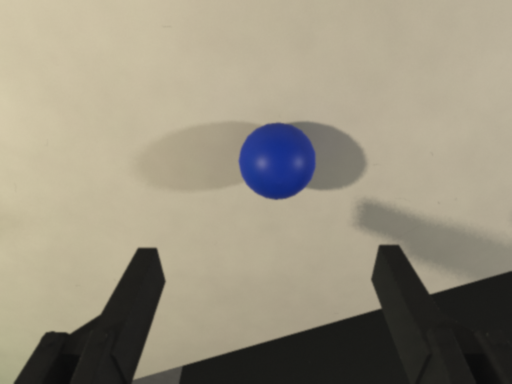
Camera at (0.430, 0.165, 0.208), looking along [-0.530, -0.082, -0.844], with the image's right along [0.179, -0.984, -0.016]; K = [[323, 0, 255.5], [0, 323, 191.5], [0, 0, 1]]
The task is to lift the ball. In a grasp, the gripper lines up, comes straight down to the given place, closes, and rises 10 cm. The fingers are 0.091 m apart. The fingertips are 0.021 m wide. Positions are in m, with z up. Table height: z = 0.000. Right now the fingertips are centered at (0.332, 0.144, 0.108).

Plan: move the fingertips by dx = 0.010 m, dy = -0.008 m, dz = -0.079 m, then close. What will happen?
It's held firmly, and lifts cleanly.

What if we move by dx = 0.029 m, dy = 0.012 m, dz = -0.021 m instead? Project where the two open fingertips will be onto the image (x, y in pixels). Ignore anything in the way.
(148, 178) and (359, 174)

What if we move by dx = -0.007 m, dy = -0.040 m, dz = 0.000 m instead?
(249, 289) and (453, 287)

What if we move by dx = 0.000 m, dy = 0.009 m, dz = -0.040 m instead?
(165, 208) and (336, 206)

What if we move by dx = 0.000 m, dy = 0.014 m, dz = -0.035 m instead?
(153, 212) and (328, 209)

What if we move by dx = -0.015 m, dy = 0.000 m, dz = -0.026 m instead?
(174, 250) and (348, 247)
